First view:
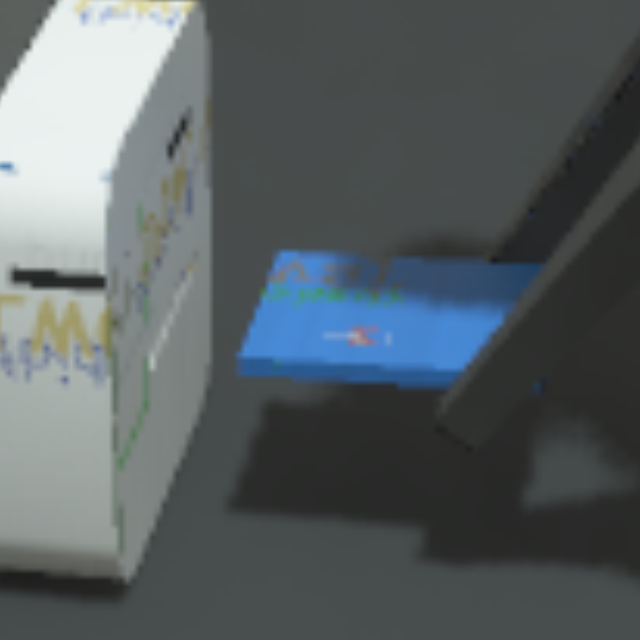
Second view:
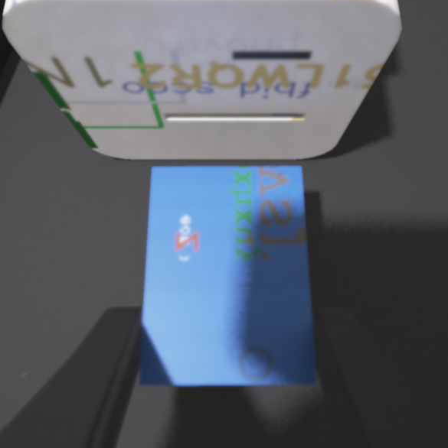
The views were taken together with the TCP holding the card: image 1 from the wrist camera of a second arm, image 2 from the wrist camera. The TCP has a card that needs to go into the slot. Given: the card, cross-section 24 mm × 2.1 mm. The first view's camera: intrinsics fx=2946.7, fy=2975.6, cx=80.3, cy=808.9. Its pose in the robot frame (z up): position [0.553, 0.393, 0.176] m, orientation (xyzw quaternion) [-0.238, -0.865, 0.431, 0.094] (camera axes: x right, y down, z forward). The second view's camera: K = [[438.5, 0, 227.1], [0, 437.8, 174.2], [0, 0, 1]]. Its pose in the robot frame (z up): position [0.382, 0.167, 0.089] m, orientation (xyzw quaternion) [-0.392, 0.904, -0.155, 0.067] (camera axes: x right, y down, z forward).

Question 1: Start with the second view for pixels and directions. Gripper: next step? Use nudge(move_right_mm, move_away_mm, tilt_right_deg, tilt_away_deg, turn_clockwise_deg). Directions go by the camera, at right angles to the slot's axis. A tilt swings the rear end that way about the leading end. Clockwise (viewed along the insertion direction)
nudge(1.3, 1.1, 0, 1, 0)
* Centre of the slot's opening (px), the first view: (172, 308)
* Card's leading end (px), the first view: (259, 311)
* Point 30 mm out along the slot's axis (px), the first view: (444, 329)
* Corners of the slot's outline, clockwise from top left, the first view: (195, 246), (195, 266), (149, 373), (148, 352)
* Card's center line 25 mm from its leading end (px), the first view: (489, 324)
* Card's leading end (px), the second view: (226, 168)
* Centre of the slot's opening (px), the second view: (234, 116)
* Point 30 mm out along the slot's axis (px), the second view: (235, 296)
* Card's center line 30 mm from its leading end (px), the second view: (227, 368)
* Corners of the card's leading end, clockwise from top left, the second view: (152, 166), (301, 165), (299, 170), (154, 170)
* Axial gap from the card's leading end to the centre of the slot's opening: 9.9 mm
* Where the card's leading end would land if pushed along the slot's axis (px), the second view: (226, 113)
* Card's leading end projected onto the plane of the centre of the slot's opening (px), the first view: (170, 304)
